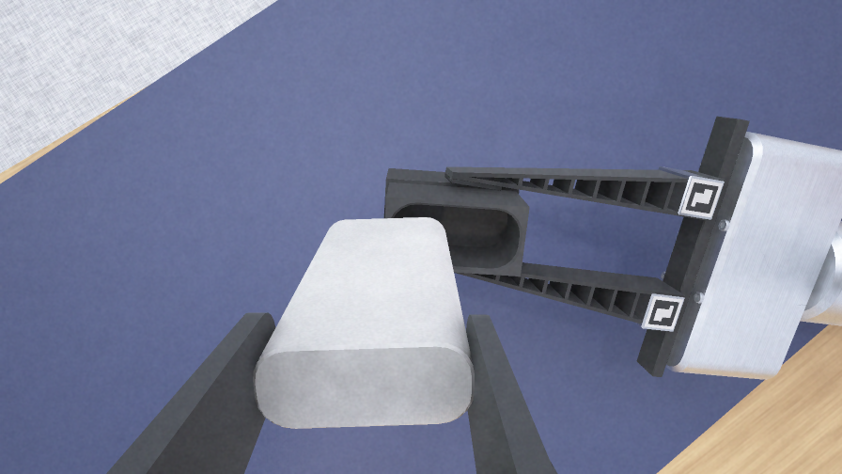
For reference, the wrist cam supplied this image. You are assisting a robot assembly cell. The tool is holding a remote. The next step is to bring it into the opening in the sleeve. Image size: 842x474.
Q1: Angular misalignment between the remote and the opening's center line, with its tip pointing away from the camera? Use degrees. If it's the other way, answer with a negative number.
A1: 0
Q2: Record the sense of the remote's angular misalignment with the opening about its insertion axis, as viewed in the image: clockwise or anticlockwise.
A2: anticlockwise
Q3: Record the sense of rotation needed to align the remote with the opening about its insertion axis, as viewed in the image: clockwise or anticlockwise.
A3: clockwise
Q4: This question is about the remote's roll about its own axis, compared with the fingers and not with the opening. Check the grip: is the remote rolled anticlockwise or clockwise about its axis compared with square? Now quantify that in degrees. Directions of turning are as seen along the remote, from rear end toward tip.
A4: Anticlockwise, 3°
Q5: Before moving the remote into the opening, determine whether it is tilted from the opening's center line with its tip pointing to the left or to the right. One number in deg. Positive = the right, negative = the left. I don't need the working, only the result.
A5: 0
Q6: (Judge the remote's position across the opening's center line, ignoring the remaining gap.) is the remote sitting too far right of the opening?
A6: no
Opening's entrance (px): (454, 237)
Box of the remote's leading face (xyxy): [328, 218, 444, 265]
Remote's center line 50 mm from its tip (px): (378, 295)
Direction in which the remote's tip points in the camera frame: [-0.01, -0.29, 0.96]
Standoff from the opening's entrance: 2 mm
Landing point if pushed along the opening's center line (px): (386, 240)
